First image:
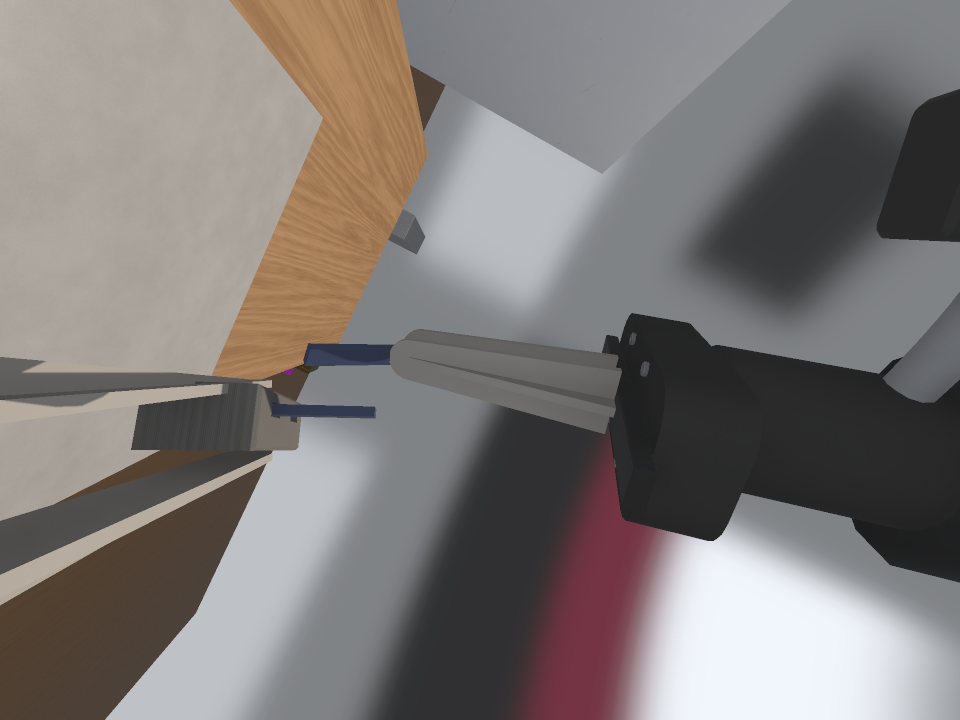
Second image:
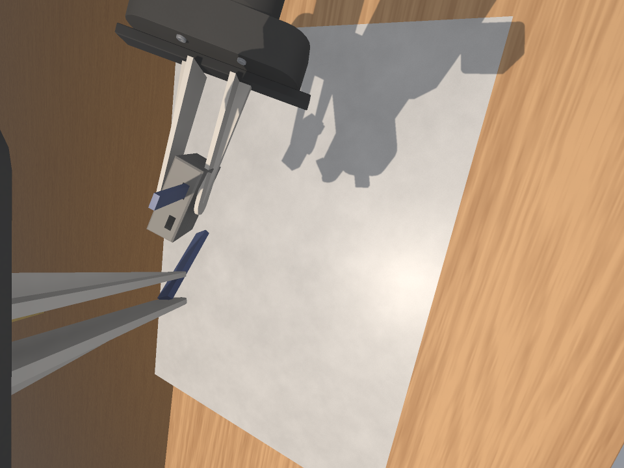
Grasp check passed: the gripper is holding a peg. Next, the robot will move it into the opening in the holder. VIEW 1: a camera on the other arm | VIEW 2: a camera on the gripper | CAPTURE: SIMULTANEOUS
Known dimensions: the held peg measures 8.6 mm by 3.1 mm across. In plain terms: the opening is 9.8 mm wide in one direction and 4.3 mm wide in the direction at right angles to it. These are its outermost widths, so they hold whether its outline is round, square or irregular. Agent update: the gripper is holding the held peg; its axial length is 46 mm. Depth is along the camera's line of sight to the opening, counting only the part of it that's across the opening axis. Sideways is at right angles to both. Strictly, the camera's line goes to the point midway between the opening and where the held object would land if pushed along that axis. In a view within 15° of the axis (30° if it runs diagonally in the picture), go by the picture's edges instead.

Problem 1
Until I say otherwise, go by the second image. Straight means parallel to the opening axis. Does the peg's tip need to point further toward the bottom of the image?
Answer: Yes

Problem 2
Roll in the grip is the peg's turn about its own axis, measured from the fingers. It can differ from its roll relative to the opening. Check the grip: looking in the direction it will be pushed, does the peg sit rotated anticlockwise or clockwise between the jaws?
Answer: It sits rotated anticlockwise between the jaws.

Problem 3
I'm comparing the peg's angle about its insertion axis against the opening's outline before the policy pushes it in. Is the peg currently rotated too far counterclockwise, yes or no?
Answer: No.

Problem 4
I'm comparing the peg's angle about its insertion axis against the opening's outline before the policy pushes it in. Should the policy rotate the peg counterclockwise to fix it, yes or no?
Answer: Yes.

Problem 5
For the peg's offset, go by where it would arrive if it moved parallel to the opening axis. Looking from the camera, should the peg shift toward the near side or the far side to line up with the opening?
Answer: Far side

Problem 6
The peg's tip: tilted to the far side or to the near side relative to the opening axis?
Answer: Near side

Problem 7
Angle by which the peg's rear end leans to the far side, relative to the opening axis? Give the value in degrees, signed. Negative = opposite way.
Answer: 21
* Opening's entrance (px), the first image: x=294, y=415
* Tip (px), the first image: x=306, y=354
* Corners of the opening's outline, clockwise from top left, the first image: x=291, y=408, x=297, y=411, x=296, y=422, x=290, y=421
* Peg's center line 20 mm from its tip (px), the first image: x=359, y=354
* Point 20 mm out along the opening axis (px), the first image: x=351, y=417
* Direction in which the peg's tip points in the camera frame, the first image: [-0.78, 0.01, -0.62]
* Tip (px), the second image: x=202, y=233
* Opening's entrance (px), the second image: x=169, y=222
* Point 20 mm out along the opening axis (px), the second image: x=150, y=233
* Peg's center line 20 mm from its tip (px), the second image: x=187, y=258
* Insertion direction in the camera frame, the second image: [0.05, -0.32, 0.94]
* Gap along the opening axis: 3.7 mm
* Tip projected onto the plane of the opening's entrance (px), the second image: x=205, y=231
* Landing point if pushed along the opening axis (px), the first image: x=295, y=354

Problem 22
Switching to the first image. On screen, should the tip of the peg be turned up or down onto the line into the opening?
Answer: up

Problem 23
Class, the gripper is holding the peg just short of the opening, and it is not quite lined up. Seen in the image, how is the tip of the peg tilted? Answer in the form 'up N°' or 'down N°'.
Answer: down 5°

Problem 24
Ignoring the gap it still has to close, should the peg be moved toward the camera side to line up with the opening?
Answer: No
